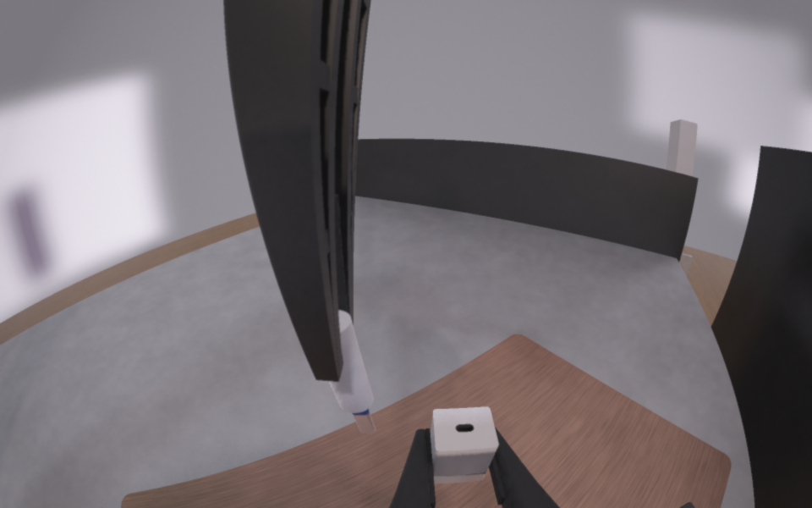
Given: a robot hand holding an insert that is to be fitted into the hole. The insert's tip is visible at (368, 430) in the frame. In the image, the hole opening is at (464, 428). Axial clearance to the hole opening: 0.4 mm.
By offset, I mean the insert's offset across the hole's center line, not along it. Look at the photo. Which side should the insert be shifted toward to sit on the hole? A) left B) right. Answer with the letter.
B
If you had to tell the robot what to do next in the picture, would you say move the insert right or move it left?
I'd say move it right.
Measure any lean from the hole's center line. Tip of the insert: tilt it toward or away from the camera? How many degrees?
Toward, 4.6°
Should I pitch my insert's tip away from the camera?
No.
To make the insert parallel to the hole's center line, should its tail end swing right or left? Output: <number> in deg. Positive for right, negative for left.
5.8
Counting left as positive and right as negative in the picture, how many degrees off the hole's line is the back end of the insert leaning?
5.8°
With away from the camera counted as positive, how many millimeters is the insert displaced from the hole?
-2.7 mm
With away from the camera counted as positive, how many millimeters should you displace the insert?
2.7 mm
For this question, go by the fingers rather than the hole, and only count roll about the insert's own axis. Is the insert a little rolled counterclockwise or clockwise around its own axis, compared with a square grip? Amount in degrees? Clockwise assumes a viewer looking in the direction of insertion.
counterclockwise, 0.8°
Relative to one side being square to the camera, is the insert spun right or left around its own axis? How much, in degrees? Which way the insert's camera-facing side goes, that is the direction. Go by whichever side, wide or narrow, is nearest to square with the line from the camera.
left, 22.1°
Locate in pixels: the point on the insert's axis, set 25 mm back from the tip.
(346, 374)
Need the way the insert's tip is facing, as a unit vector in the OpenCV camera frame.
[0.09, 0.88, 0.47]
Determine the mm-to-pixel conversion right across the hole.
3.5
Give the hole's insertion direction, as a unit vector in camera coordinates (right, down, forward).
[-0.01, 0.92, 0.40]
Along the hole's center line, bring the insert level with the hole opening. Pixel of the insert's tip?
(368, 431)
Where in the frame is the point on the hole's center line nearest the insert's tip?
(464, 427)
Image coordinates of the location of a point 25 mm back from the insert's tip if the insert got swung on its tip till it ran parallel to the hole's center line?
(359, 369)
